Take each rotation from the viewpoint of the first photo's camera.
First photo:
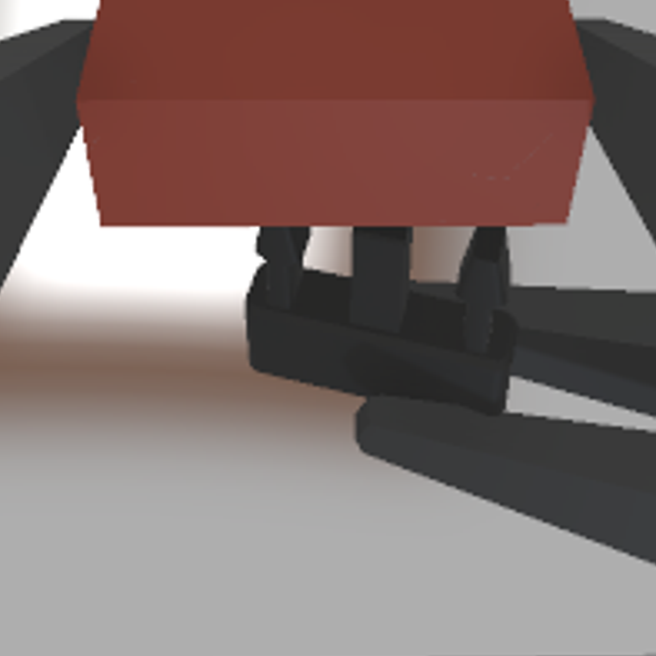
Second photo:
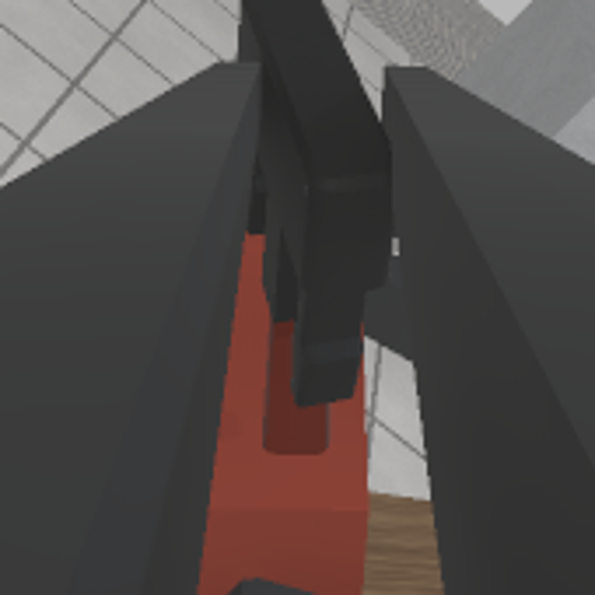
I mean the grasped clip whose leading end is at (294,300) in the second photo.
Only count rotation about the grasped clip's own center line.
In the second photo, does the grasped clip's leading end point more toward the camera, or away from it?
Away

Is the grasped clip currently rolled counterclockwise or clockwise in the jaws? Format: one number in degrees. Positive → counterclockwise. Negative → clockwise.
-15
